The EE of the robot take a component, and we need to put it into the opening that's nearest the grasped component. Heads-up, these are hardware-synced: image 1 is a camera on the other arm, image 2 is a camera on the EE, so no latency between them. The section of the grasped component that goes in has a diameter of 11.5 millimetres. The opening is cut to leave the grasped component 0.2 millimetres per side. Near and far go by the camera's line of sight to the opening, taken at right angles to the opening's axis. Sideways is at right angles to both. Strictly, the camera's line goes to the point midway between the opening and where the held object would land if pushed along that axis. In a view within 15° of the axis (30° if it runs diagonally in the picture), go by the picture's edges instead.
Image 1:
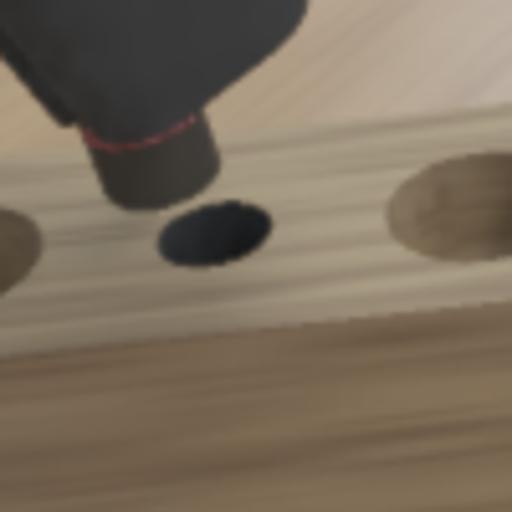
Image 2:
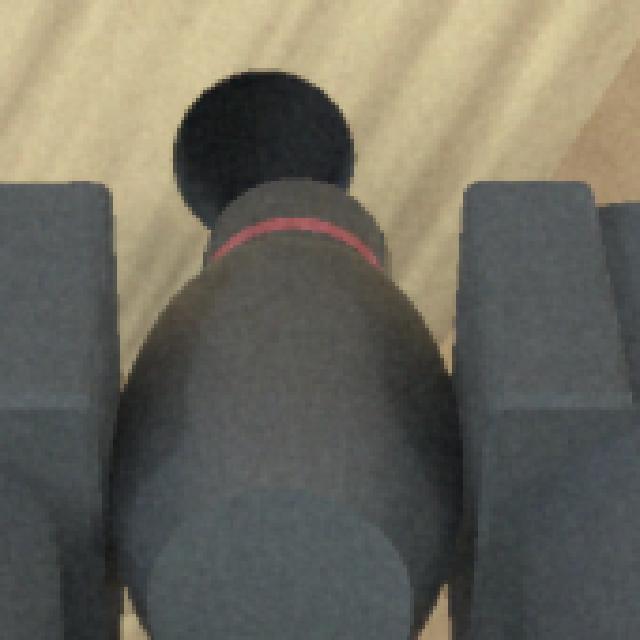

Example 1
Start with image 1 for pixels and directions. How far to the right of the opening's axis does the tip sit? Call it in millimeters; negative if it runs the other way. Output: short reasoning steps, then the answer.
Tip at (164,179), opening at (215,233)
Gap along the axis ≈ 9.6 mm
Pushed straight in, it lands at (185,258)
Its miss has a component of 35.0 px left
Scale that way ≈ 10.23 px/mm
Offset = 35.0 / 10.23 = 3.4 mm
Answer: -3.4
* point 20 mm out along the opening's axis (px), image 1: (174,65)
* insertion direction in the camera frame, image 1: [0.04, 0.84, 0.54]
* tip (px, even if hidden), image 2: (296,263)
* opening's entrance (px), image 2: (263,159)
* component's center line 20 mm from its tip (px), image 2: (289,397)
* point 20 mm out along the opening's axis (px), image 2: (264,246)
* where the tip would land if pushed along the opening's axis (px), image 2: (294,220)
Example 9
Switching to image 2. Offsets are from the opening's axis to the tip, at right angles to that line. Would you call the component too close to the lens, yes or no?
No
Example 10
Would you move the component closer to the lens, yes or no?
Yes
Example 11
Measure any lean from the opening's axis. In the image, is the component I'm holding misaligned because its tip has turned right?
Yes
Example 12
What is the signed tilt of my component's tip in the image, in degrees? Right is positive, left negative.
2°
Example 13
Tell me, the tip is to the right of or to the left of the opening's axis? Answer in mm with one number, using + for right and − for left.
+1.8
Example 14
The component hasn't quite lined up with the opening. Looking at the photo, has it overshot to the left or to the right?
It has overshot to the right.
